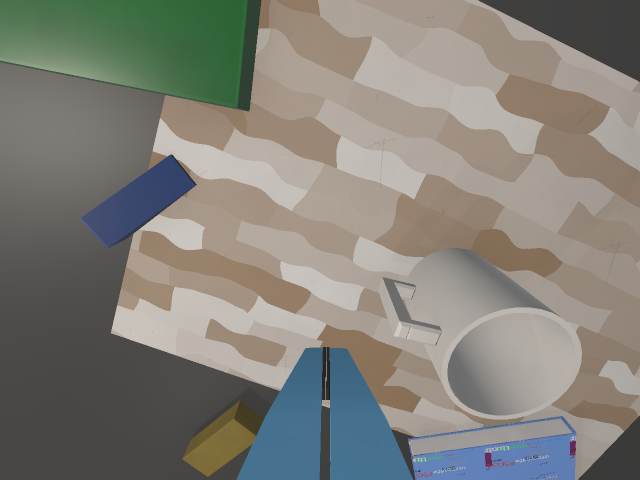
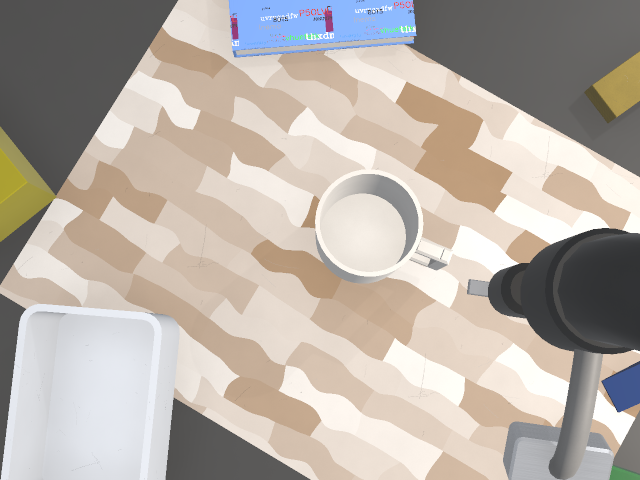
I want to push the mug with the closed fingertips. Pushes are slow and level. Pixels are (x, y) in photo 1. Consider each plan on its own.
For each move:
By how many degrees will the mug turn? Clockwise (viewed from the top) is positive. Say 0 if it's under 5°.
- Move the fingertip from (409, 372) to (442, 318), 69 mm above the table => 32
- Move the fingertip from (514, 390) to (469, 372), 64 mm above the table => 19
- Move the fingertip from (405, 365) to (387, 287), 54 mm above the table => 18
